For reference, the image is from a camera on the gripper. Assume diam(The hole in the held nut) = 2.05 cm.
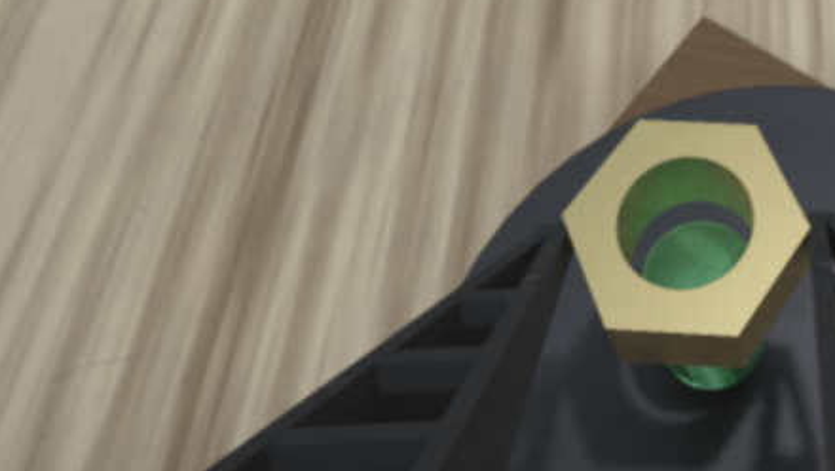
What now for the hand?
It's lined up and straight, so slide it straight on.
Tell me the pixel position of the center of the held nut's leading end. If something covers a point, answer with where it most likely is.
(695, 261)
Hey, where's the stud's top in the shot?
(699, 276)
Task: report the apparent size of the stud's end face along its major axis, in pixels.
112 px
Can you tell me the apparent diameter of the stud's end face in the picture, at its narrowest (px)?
105 px
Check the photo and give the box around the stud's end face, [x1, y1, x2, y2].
[644, 223, 753, 332]
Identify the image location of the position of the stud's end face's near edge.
(712, 329)
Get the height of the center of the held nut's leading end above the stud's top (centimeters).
0.7 cm
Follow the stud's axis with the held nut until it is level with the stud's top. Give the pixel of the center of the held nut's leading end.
(698, 275)
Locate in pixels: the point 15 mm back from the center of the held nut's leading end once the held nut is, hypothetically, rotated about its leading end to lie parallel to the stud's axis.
(686, 226)
